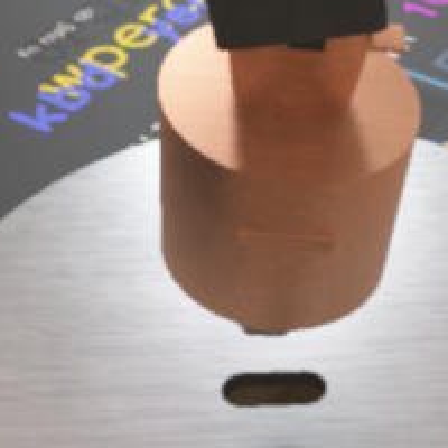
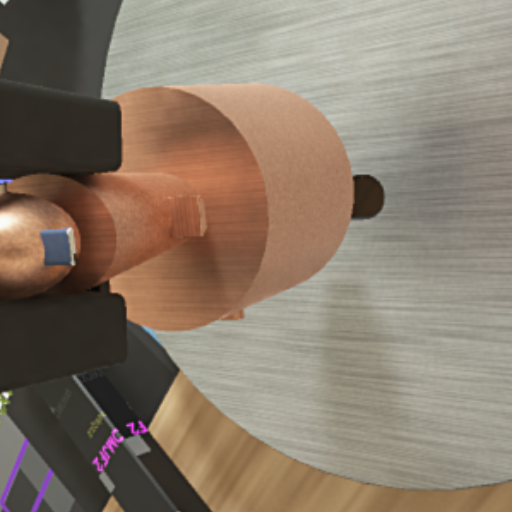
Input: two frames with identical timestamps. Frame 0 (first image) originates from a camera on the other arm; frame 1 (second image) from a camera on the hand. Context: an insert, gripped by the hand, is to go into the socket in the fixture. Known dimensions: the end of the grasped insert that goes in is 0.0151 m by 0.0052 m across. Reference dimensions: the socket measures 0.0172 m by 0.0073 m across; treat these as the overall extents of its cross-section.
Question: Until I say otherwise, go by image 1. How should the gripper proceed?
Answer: Tilt the insert's back end 7.5 degrees left and 4.8 degrees away from the camera, pivoting on its tip. Shift the insert 1 mm right and 4 mm towards the camera. Then slide it straight in.

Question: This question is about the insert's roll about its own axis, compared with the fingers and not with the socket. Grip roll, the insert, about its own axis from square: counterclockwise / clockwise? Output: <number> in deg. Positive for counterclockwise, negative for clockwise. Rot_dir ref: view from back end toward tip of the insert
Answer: 0.9
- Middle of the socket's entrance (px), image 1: [274, 388]
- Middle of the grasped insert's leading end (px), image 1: [264, 330]
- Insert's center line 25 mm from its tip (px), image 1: [277, 216]
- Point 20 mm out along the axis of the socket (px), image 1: [267, 300]
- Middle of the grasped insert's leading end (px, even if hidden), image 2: [303, 177]
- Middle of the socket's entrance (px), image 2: [338, 198]
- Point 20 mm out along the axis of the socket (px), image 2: [274, 204]
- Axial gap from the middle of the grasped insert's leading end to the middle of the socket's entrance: 10 mm
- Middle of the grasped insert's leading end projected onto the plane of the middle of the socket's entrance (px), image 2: [332, 176]
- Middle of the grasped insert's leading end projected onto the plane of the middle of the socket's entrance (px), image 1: [268, 370]

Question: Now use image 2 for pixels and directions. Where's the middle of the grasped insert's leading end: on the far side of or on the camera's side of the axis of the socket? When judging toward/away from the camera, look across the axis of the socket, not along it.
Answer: Far side

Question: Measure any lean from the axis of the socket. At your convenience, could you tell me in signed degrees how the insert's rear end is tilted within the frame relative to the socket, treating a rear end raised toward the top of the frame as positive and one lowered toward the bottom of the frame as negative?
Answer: -4.4°

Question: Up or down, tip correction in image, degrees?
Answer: Down 4.4°
